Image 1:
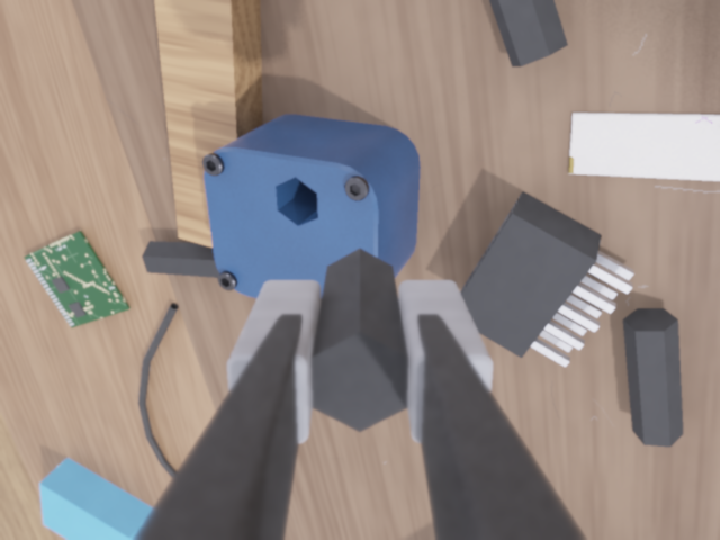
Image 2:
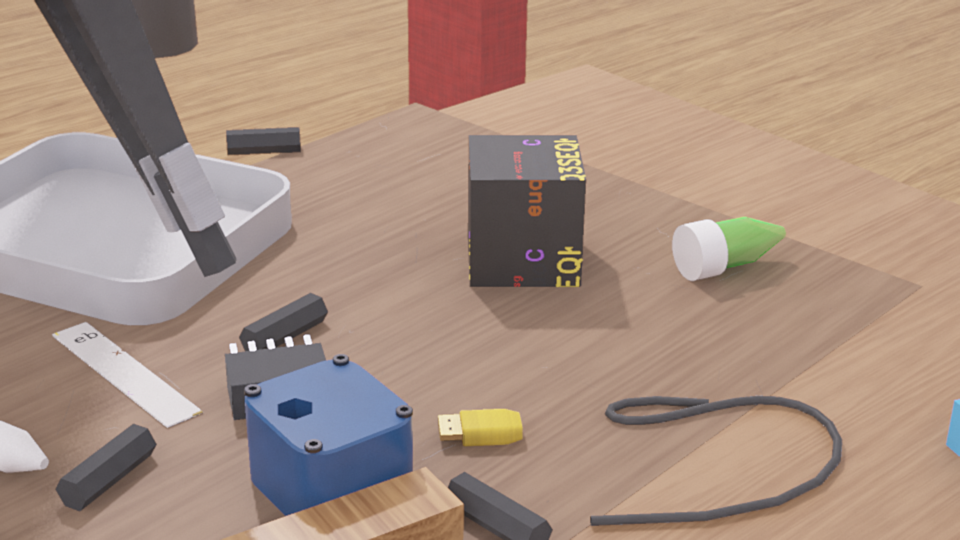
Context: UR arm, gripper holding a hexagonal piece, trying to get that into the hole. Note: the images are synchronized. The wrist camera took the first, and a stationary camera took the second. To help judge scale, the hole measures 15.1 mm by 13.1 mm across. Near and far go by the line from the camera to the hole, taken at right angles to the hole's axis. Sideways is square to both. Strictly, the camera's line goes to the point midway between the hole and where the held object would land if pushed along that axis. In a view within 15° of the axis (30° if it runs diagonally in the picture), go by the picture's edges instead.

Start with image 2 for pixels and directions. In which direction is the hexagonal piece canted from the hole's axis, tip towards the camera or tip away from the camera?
Towards
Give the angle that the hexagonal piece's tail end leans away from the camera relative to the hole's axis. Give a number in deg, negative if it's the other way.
15
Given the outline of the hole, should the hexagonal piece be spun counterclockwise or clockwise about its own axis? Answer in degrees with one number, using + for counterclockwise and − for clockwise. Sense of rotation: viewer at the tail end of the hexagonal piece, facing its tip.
-3
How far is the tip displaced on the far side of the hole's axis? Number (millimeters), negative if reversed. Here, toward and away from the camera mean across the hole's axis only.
31.0
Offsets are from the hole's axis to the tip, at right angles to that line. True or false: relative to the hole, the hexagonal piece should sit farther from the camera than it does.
False
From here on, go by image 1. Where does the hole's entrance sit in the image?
(296, 202)
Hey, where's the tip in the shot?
(360, 284)
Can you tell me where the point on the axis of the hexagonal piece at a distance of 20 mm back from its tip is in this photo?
(360, 321)
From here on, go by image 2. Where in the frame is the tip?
(220, 267)
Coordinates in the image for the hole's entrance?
(295, 408)
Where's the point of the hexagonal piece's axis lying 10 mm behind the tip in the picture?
(208, 244)
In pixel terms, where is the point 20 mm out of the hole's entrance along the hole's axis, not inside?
(292, 363)
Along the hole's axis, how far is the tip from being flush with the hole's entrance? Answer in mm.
45.1 mm
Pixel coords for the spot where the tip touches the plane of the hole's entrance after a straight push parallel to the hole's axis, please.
(228, 370)
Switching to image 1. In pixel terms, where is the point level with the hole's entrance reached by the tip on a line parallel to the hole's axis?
(429, 199)
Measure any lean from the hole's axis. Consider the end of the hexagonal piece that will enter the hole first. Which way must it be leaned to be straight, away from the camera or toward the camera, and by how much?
Toward the camera, 25°
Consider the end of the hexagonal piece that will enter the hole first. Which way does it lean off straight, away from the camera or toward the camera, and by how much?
Away from the camera, 25°
